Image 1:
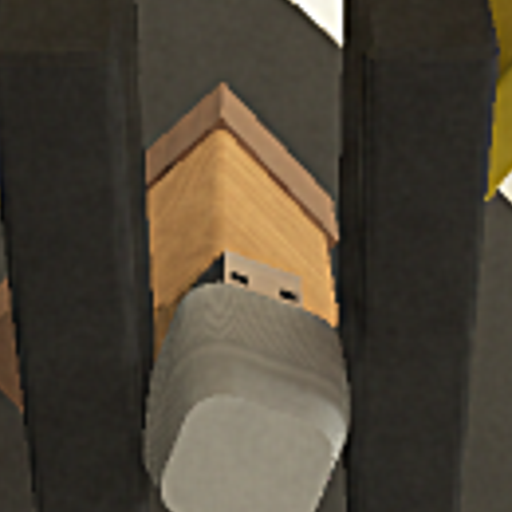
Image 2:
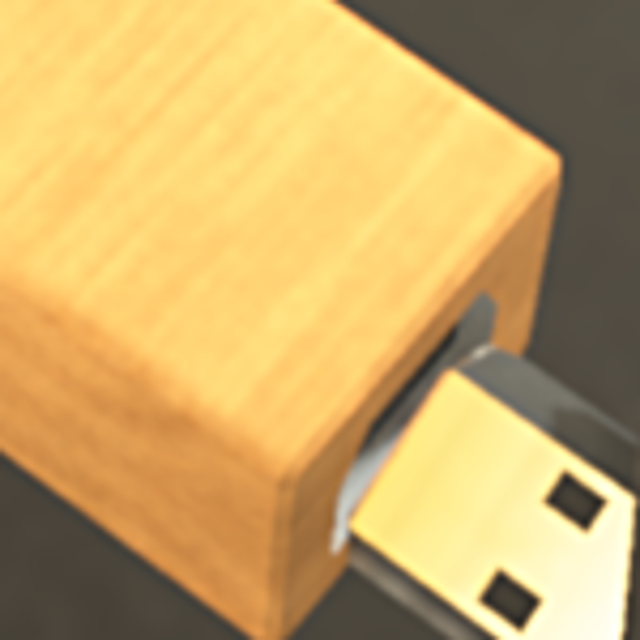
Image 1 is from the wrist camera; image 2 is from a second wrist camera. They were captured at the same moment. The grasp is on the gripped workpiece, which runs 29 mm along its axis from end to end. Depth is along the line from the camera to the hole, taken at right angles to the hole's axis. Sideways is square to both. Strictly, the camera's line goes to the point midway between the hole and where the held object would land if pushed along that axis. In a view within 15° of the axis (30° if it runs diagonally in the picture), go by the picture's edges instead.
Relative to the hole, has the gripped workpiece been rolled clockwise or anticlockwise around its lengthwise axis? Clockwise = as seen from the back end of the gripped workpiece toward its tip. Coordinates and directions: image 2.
anticlockwise
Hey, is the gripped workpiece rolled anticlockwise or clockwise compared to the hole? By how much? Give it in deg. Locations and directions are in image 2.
anticlockwise, 27°
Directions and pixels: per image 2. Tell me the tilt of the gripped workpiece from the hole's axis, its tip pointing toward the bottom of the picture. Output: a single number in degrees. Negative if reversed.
0
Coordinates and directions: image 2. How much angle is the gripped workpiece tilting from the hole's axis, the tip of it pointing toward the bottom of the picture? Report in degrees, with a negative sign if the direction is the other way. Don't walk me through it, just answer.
0
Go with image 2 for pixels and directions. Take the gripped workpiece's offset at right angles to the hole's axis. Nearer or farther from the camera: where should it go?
farther
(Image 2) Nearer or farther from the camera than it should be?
nearer
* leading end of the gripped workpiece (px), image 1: [244, 308]
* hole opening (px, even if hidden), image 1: [215, 390]
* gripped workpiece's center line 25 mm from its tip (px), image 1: [246, 444]
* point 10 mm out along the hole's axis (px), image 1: [213, 442]
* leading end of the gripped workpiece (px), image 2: [420, 450]
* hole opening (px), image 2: [419, 408]
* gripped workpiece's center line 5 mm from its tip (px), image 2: [546, 540]
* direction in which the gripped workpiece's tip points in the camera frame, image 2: [-0.82, -0.51, 0.25]
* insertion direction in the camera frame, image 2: [-0.82, -0.51, 0.25]
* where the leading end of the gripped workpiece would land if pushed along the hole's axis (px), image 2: [360, 407]
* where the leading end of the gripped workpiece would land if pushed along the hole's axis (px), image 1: [244, 298]
